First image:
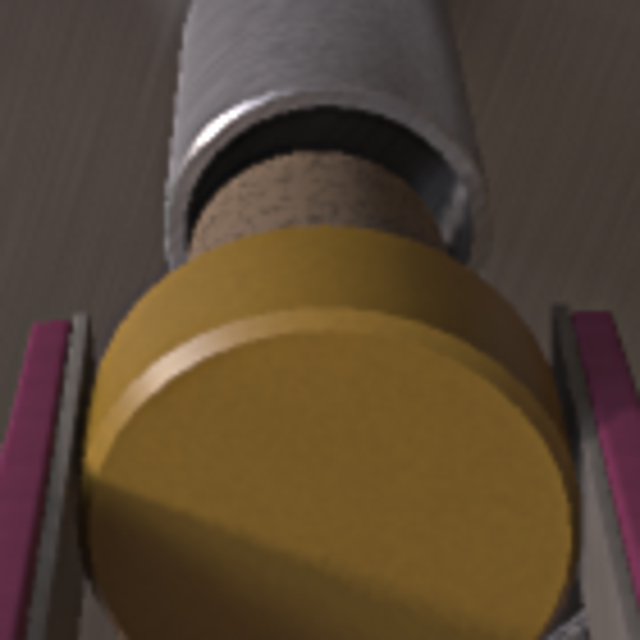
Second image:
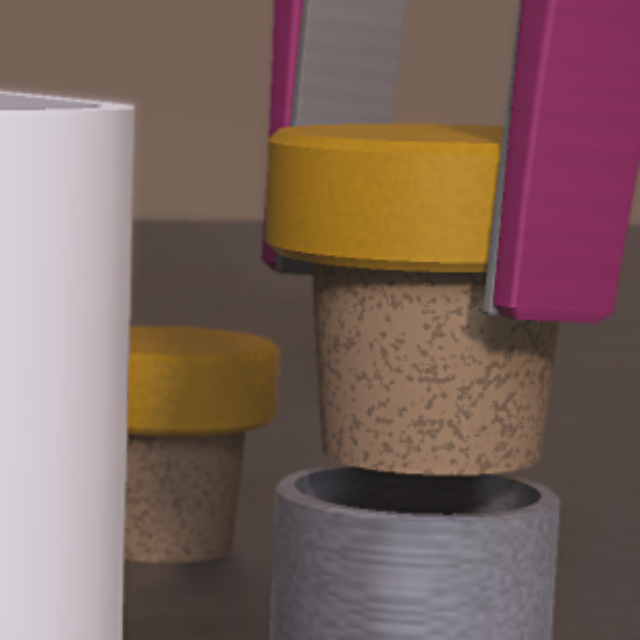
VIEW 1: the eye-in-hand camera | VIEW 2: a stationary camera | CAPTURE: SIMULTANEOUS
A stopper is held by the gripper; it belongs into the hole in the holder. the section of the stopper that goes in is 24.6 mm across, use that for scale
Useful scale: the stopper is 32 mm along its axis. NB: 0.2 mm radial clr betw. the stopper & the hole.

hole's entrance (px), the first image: (328,234)
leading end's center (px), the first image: (317,267)
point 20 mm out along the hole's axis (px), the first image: (335,383)
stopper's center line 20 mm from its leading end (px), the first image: (323,422)
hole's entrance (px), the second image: (417,489)
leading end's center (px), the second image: (430,453)
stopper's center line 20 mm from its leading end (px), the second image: (438,255)
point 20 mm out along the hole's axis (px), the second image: (427,292)
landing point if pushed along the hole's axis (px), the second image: (429,490)
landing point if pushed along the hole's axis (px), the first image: (316,242)
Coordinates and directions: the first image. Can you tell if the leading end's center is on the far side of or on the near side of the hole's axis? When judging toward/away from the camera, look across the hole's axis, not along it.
far side
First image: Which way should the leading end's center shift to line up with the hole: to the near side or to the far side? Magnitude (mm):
0.7 mm to the near side
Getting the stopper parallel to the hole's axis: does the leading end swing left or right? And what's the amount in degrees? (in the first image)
0°
